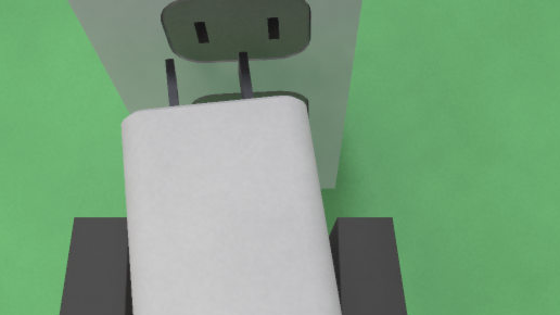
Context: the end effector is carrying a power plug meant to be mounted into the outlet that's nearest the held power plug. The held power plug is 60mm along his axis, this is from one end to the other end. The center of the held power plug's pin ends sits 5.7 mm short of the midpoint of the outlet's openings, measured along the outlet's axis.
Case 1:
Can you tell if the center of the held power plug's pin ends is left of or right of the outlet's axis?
Left
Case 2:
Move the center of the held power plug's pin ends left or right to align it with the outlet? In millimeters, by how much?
5.4 mm right
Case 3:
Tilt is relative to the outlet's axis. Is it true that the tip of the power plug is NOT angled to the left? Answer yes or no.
no
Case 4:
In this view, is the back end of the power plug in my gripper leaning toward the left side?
No
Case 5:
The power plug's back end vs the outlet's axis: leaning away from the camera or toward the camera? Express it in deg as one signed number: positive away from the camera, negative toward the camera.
-6
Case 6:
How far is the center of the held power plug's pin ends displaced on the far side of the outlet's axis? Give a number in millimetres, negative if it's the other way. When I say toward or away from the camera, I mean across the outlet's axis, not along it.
1.7
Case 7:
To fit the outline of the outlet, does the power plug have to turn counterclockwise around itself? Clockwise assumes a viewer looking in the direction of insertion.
Yes
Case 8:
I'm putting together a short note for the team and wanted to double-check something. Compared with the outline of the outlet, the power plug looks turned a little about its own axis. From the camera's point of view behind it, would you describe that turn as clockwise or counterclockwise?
Clockwise
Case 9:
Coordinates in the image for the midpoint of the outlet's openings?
(237, 30)
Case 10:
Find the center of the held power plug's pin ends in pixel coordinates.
(206, 65)
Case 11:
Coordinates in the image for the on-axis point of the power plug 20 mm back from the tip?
(218, 165)
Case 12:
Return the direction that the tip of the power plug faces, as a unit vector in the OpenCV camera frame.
[-0.11, -0.94, 0.33]
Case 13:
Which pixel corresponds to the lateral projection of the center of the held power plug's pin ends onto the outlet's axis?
(237, 60)
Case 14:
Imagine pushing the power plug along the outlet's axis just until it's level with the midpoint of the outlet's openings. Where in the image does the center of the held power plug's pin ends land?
(206, 36)
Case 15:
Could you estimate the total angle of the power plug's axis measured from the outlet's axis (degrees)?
9
